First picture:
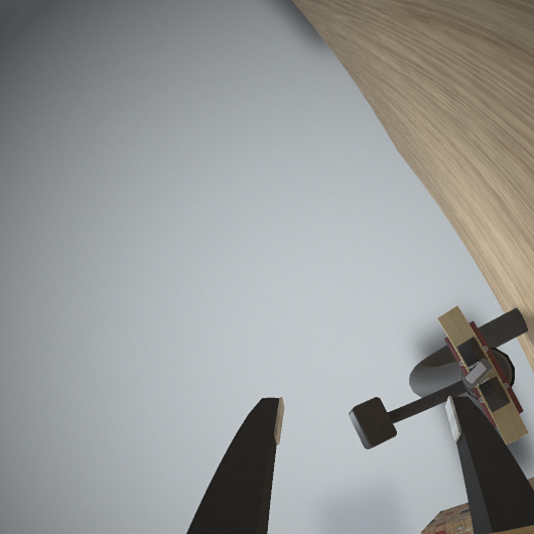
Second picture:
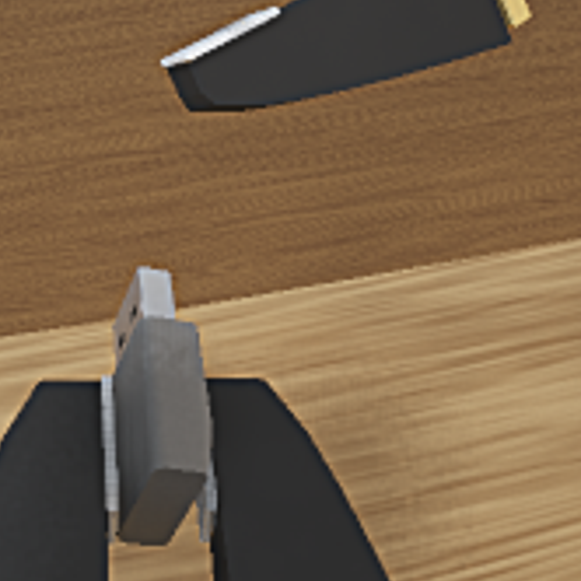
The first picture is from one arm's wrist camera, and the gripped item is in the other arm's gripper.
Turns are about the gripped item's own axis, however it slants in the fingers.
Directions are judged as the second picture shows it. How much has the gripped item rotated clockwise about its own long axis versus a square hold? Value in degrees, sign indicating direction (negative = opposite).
15

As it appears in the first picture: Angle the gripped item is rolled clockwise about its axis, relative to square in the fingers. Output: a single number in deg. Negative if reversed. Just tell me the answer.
-15

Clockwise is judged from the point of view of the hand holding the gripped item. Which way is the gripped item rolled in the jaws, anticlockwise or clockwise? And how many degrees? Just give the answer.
15 degrees clockwise
